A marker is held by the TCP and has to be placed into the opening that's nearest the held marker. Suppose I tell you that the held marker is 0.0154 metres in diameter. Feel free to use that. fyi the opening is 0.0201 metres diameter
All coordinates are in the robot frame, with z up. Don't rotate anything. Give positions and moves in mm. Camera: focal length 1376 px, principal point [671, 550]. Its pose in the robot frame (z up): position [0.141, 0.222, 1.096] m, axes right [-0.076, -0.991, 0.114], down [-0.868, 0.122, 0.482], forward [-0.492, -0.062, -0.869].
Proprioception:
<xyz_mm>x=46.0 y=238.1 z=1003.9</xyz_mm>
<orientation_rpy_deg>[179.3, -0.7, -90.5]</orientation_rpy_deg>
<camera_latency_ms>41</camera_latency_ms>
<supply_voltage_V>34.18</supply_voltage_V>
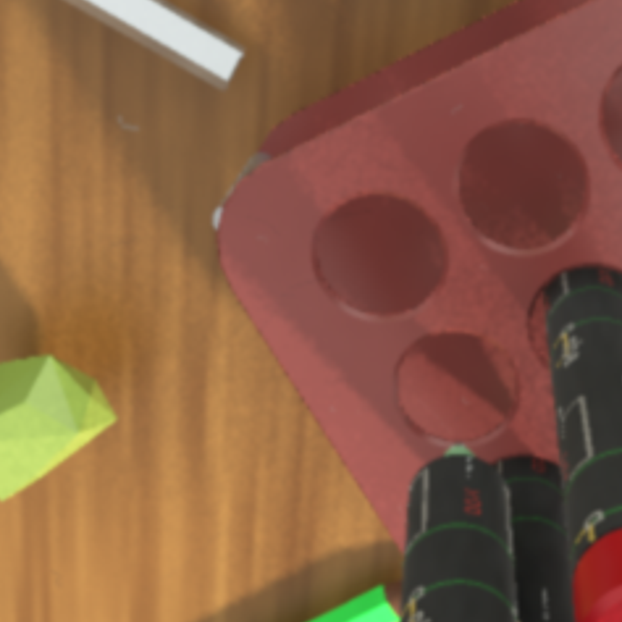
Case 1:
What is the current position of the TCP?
x=46.0 y=238.1 z=1003.9
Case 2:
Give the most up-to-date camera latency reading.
41 ms
